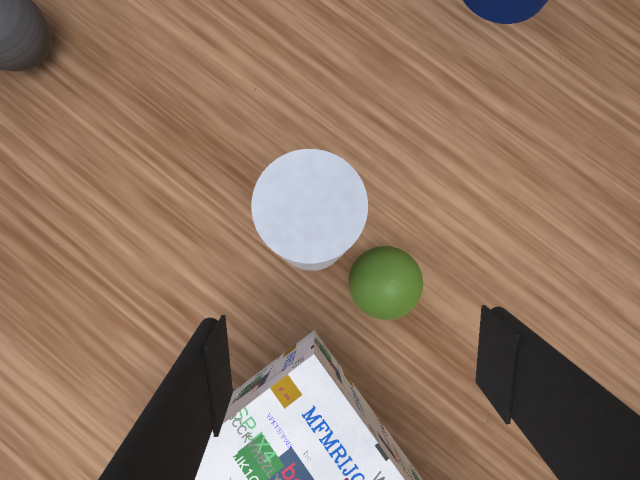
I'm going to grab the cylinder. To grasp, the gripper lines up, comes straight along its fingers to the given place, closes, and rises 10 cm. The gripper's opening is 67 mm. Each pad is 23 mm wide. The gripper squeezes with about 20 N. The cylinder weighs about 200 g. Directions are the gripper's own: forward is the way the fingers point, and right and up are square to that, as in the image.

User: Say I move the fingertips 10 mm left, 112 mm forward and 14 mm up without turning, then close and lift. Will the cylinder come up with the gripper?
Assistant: Yes.

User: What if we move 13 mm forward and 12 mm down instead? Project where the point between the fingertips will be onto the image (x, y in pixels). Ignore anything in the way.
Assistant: [349, 362]

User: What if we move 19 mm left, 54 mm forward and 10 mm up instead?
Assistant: [292, 258]
